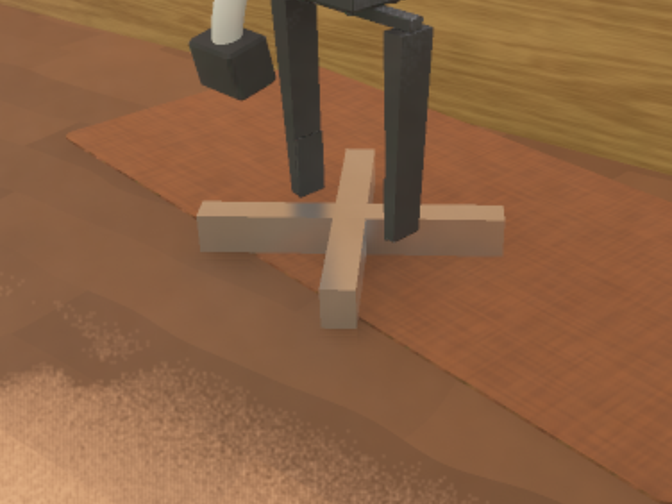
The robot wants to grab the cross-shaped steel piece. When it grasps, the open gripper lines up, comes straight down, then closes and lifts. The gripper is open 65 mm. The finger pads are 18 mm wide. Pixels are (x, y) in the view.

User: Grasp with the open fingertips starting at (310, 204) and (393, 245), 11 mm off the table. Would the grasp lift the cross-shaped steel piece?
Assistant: Yes.
